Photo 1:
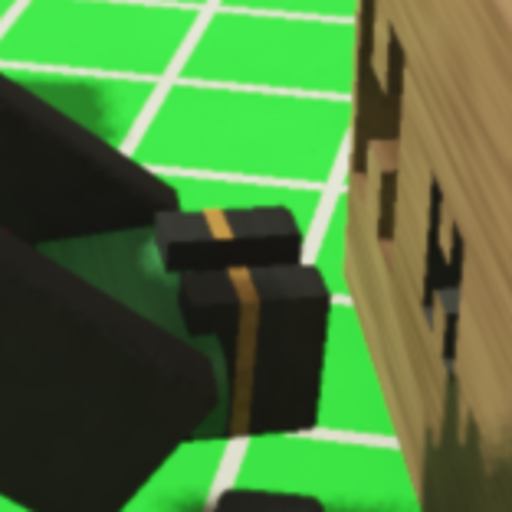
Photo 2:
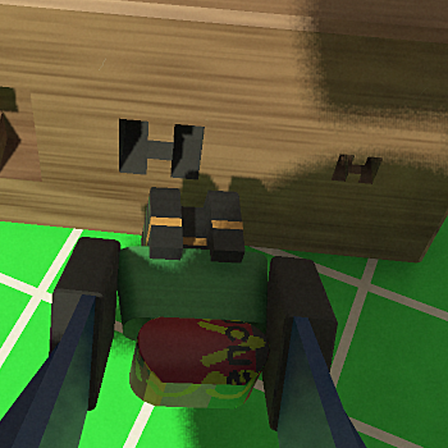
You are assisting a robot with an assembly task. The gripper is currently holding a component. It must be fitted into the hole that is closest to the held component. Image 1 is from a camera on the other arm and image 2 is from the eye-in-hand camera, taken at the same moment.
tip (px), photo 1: (304, 316)
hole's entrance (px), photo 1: (442, 277)
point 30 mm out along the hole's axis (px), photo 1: (199, 287)
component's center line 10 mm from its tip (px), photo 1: (222, 323)
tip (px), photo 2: (187, 215)
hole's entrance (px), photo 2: (160, 150)
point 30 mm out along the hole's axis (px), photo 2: (147, 254)
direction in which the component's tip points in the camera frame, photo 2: [-0.02, -0.80, 0.60]
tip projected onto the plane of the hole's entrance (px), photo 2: (193, 153)
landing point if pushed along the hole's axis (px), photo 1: (455, 309)
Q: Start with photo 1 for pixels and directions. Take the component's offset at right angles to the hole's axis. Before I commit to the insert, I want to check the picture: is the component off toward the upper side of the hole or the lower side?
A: It's off toward the lower side in the picture.
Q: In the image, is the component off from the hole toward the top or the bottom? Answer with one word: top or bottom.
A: bottom
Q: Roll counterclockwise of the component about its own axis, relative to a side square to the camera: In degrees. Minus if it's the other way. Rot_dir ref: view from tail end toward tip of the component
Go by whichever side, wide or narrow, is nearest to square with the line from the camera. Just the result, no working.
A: -36
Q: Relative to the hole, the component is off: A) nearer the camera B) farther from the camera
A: A
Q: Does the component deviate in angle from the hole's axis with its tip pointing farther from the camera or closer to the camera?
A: farther
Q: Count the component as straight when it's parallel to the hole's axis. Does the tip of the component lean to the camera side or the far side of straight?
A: It leans to the far side, by 7°.
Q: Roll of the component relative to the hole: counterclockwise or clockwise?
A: clockwise
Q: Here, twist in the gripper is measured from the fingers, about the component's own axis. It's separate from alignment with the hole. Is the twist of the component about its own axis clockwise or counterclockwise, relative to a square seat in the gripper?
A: clockwise
